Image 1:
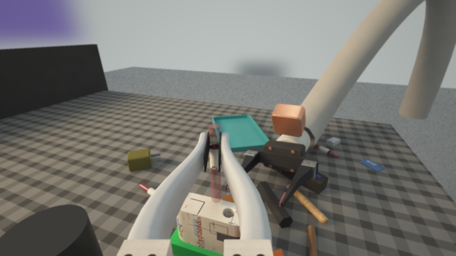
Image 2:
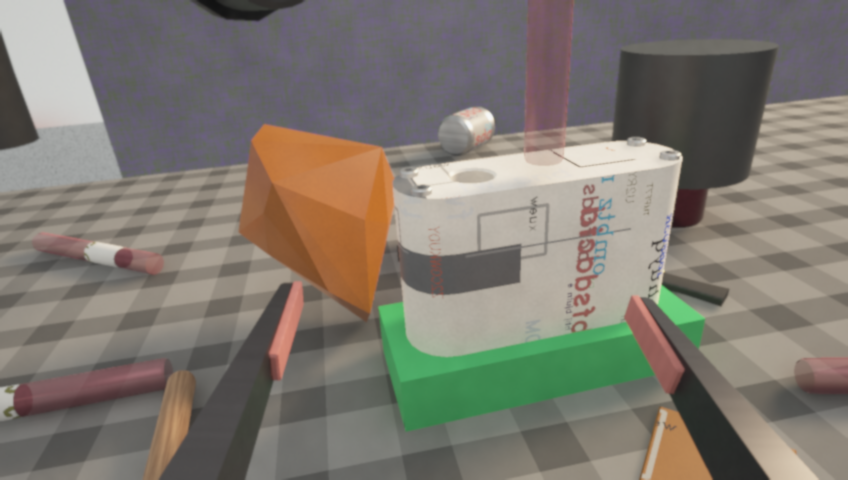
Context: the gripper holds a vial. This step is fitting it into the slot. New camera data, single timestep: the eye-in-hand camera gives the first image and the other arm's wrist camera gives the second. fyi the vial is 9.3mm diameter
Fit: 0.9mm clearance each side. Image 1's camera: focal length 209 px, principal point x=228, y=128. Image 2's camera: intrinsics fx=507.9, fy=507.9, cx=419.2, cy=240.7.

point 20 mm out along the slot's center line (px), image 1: x=228, y=196
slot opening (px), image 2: x=472, y=175
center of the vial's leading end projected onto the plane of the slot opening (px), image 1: x=216, y=202
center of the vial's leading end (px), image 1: x=216, y=199
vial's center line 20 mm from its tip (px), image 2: x=547, y=73

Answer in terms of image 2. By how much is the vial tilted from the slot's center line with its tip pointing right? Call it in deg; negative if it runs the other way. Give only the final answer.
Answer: 0.0

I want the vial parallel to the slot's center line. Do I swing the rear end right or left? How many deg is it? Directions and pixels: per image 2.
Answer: 0.0°
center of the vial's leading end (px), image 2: x=543, y=160
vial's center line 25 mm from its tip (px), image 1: x=215, y=179
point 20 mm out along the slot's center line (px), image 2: x=470, y=93
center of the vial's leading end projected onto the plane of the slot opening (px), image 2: x=542, y=176

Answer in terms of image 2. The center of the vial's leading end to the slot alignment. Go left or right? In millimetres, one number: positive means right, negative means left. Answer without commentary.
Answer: -17

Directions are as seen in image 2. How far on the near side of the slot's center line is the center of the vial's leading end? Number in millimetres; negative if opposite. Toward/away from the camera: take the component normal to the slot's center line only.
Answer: 2
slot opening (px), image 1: x=228, y=212
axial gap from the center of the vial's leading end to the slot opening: 4 mm

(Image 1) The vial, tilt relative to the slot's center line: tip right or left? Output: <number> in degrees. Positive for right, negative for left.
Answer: 0.0
